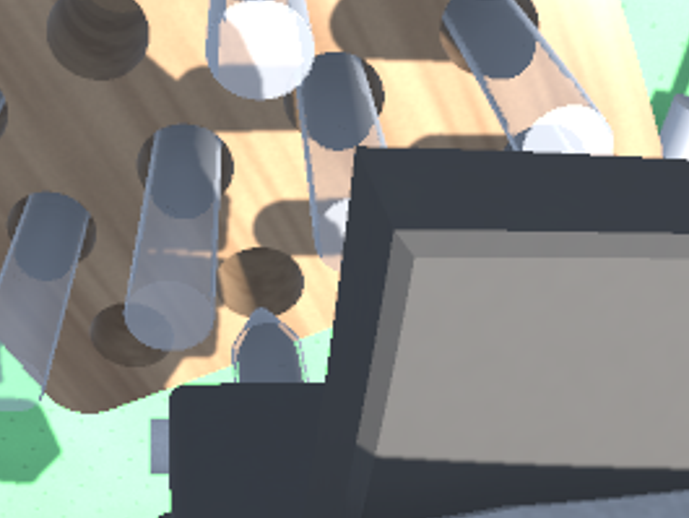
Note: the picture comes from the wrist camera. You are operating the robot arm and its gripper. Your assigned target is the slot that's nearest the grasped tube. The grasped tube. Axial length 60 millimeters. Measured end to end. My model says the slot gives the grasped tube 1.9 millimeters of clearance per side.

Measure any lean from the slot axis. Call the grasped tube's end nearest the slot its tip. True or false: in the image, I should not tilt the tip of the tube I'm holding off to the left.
True

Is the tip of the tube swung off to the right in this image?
No.

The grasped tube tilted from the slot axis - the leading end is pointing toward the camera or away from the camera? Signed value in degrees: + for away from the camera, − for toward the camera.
3

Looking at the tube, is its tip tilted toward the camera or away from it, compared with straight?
away

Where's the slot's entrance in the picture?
(259, 284)

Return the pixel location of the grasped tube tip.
(260, 314)

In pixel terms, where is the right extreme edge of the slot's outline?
(304, 283)

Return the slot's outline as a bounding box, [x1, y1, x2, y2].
[215, 247, 304, 318]

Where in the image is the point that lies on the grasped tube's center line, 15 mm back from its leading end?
(271, 379)

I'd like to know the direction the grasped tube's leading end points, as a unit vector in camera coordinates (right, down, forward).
[0.00, -0.54, 0.84]

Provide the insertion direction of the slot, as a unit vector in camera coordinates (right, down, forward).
[0.08, -0.59, 0.80]

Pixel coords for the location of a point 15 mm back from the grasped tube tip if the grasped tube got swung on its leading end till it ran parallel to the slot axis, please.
(261, 385)

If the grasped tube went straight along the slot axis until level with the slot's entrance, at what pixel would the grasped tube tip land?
(259, 284)
